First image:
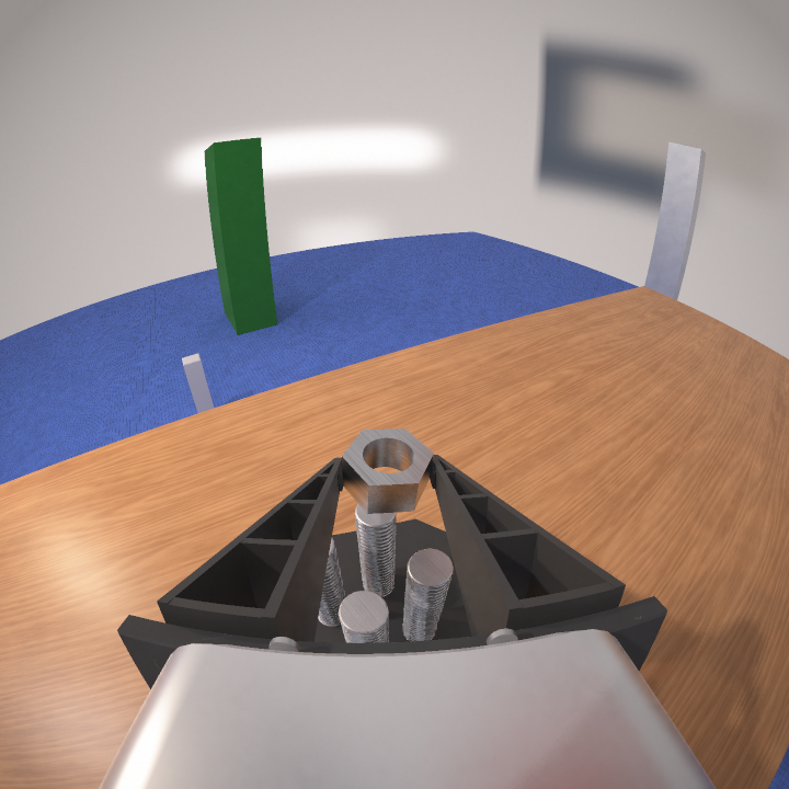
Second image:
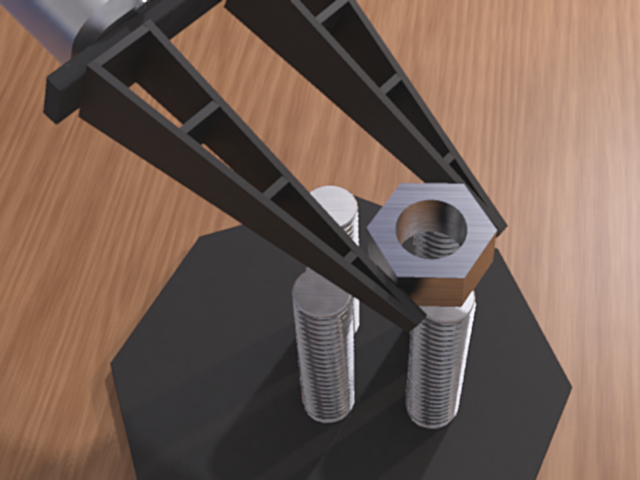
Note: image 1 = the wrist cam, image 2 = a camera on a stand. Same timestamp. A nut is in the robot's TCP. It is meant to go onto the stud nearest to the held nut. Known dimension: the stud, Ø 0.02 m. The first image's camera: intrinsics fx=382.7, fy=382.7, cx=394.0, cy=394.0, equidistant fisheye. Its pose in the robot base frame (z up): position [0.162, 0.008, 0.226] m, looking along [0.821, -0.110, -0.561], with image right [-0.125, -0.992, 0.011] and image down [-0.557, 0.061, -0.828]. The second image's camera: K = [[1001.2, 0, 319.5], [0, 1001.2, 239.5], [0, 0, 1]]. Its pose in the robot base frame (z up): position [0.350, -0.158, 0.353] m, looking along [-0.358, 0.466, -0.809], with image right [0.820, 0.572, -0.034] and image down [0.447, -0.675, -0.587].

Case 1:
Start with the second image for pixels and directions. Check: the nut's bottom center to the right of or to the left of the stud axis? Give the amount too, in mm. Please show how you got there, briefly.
Bottom at (430, 260), stud at (444, 296)
Gap along the axis ≈ 22.5 mm
Pushed straight on, it lands at (426, 300)
Its miss has a component of 17.9 px left
Scale that way ≈ 3.16 px/mm
Offset = 17.9 / 3.16 = 5.7 mm
Final answer: 5.7 mm left

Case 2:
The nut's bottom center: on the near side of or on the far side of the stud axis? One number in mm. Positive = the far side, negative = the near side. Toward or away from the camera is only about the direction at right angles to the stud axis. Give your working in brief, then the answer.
The second image: bottom at (430, 260), stud at (444, 296)
The first image: bottom at (385, 483), stud at (375, 510)
Let g be the gap along the axis, d the offset away from the second image's camera, and s the offset to the right in the second image
s ≈ -5.7 mm
In the second image it looks 10.2 mm out along the axis: 0.55 g + 0.84 d + 0.01 s = 10.2
In the first image it looks 11.1 mm out along the axis: 0.62 g - 0.38 d + 0.68 s = 11.1
Solving: g = 22.6 mm, d = -2.6 mm
Final answer: -2.6

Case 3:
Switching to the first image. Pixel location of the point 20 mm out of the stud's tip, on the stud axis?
(374, 481)

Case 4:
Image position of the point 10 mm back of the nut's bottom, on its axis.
(387, 467)

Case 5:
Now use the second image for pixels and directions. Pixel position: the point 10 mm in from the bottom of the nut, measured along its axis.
(430, 242)

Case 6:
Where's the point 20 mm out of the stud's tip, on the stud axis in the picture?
(449, 260)

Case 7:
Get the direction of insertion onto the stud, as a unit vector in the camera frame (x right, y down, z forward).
[0.03, 0.59, 0.81]

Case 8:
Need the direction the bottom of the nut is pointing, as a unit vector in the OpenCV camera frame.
[0.07, 0.54, 0.84]

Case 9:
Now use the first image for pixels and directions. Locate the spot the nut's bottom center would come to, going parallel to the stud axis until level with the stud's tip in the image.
(386, 516)
